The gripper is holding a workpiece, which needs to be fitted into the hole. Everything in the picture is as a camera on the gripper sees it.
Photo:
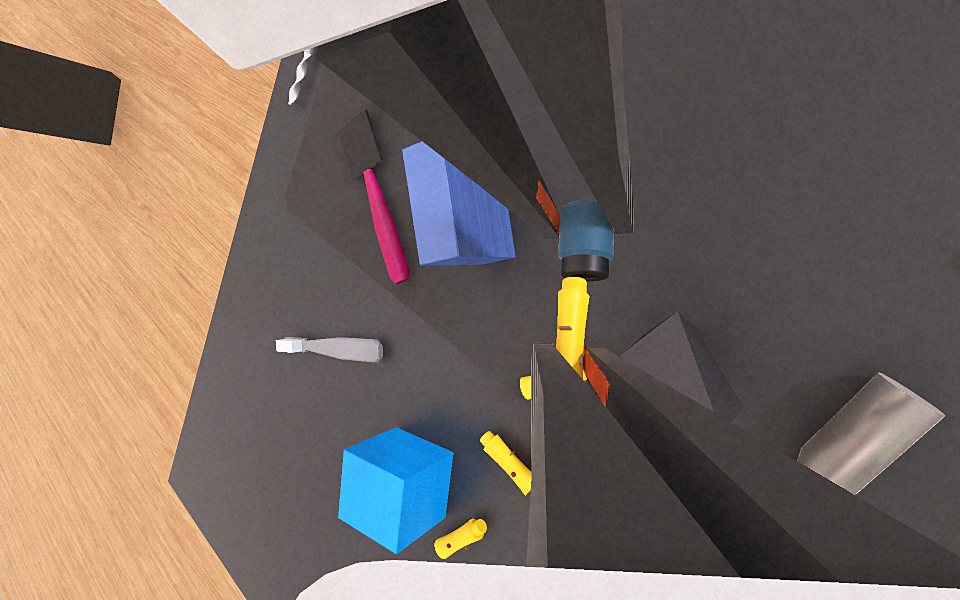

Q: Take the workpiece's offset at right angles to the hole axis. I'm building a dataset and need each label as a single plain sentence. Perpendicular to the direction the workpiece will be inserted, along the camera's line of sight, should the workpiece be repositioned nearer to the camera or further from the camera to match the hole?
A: It should be repositioned further from the camera.
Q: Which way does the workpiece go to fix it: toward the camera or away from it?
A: Away from the camera, 15.3 mm.
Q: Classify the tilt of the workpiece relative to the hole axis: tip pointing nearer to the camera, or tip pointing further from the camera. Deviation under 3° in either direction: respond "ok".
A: further
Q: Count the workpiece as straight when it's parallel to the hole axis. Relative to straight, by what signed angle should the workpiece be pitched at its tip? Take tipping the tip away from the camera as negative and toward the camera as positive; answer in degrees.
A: +10.5°
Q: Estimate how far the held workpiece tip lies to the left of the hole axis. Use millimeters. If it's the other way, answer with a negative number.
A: 3.6
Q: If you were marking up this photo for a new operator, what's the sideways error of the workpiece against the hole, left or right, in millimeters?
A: Left, 3.6 mm
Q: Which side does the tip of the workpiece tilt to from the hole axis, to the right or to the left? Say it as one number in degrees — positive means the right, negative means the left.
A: 1.3
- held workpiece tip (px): [574, 281]
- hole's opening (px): [584, 276]
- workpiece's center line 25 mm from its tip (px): [569, 347]
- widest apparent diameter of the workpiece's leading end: 23 px
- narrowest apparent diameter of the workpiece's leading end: 9 px
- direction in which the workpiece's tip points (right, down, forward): [0.13, -0.94, 0.33]
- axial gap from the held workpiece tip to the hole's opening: 5.4 mm
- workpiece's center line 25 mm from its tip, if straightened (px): [571, 349]
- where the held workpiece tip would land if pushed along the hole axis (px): [575, 266]
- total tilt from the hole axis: 10.5°
